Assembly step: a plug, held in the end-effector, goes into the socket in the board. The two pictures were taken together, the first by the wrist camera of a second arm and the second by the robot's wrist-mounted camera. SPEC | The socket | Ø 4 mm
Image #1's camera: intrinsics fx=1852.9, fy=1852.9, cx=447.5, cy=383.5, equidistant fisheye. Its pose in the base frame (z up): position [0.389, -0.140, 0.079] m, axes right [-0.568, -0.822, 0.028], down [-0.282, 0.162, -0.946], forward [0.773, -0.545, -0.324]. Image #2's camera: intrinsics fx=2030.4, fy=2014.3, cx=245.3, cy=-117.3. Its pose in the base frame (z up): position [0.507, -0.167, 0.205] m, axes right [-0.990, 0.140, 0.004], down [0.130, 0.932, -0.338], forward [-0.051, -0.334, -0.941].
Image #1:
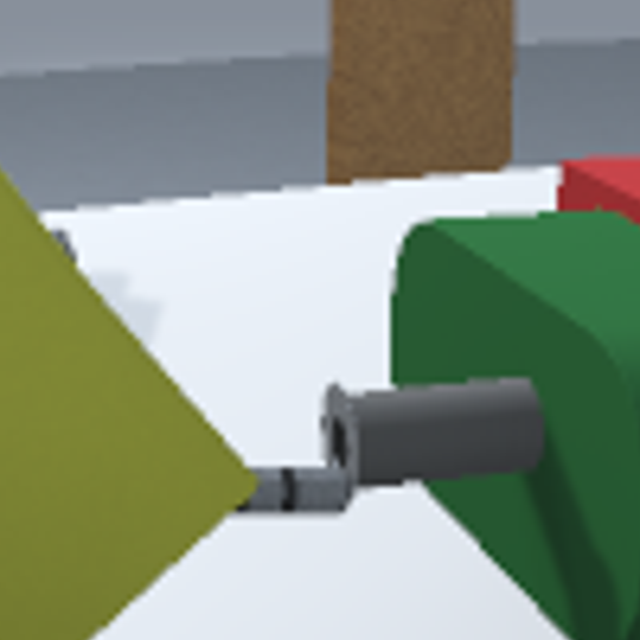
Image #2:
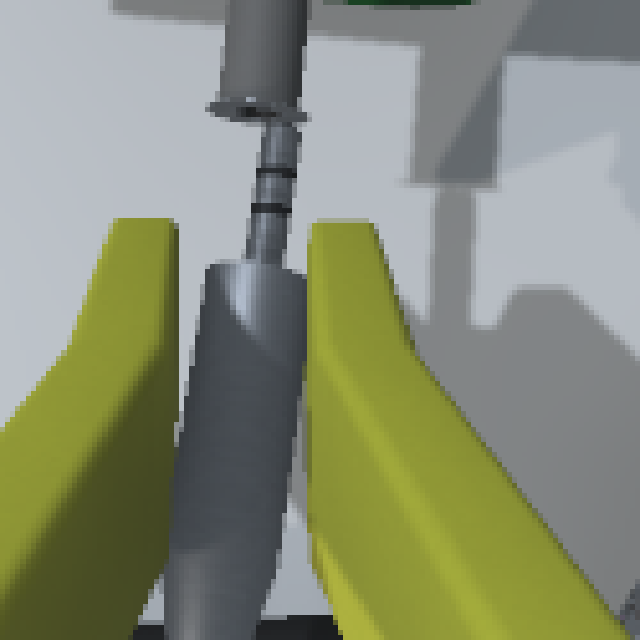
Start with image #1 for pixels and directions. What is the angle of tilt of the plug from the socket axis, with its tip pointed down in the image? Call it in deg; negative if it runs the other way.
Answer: 6
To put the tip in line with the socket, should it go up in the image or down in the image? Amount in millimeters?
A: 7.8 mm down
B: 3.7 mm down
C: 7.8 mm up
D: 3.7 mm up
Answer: D
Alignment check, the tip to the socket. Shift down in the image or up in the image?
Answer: up
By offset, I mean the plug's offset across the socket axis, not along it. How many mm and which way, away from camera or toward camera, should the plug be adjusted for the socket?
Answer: 1.0 mm away from the camera.
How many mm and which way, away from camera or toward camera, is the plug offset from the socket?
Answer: 1.0 mm toward the camera.
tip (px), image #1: (345, 492)
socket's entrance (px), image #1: (340, 443)
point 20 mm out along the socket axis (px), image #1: (75, 470)
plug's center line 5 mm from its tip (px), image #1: (280, 491)
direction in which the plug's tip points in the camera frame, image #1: [0.94, 0.02, 0.33]
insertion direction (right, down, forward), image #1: [0.94, -0.09, 0.34]
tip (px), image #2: (283, 126)
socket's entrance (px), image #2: (257, 112)
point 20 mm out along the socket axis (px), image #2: (233, 340)
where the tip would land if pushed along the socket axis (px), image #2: (283, 123)
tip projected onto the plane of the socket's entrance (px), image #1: (349, 491)
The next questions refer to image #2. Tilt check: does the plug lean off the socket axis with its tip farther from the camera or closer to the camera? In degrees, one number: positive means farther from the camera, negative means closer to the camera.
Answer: 6
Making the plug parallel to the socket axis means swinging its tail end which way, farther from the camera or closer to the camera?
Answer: farther
